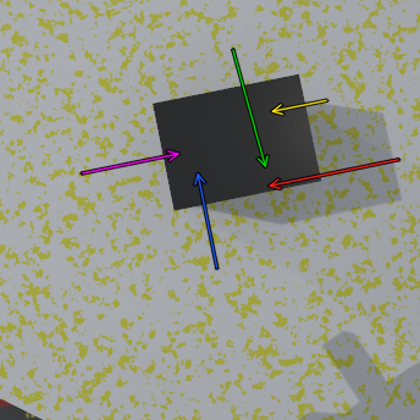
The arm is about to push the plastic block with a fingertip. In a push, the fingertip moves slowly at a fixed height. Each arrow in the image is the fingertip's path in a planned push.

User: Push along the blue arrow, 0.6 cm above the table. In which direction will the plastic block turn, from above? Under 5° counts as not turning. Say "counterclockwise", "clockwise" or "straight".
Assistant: clockwise
